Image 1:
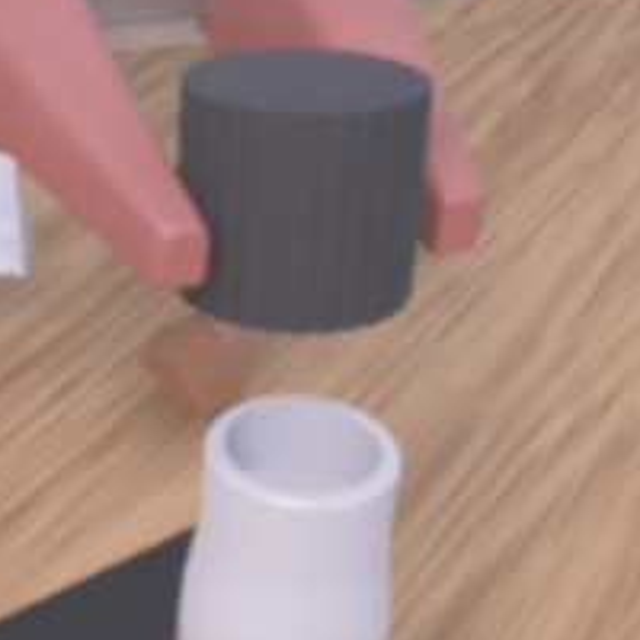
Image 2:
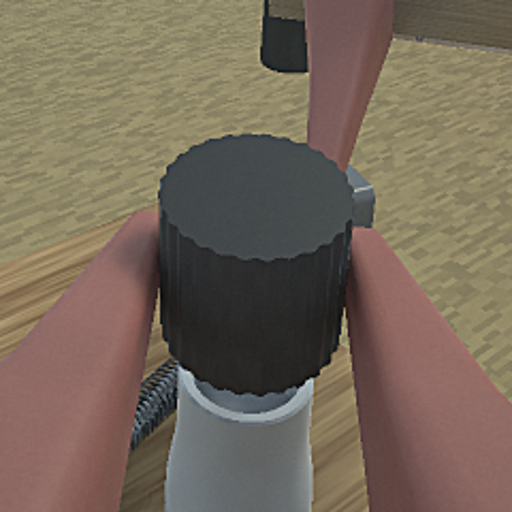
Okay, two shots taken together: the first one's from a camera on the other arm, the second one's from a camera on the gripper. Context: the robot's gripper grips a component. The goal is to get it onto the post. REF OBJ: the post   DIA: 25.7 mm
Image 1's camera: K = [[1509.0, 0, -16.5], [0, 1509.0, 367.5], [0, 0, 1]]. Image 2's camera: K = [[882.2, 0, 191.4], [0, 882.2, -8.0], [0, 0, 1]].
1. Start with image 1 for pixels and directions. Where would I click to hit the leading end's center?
(290, 285)
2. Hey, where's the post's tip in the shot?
(302, 446)
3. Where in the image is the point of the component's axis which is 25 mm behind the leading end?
(303, 100)
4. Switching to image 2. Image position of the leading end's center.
(250, 319)
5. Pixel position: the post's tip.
(246, 369)
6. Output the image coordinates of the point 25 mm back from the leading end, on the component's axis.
(255, 204)
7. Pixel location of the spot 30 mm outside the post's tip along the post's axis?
(254, 236)
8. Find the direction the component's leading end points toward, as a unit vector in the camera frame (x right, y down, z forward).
[-0.01, 0.90, 0.45]
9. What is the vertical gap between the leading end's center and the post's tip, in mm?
19.6 mm
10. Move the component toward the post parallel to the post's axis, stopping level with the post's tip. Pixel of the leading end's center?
(244, 407)
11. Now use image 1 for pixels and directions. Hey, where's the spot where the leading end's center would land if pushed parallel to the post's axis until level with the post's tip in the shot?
(277, 408)
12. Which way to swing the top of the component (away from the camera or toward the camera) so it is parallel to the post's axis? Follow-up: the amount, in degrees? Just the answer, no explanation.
toward, 6°
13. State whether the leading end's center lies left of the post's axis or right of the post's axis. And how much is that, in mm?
left, 3.8 mm
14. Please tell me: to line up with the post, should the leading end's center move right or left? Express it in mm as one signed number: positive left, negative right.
-3.8
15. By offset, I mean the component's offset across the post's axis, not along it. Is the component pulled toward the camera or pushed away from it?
pushed
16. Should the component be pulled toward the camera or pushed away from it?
pulled
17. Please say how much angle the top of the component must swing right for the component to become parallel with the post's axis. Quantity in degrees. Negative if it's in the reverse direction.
2
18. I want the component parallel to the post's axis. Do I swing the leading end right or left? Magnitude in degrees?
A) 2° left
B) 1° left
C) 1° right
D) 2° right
A
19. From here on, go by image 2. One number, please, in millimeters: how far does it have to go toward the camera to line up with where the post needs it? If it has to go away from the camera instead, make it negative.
-9.2 mm
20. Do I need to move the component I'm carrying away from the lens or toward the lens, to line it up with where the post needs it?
I need to move it away from the lens.
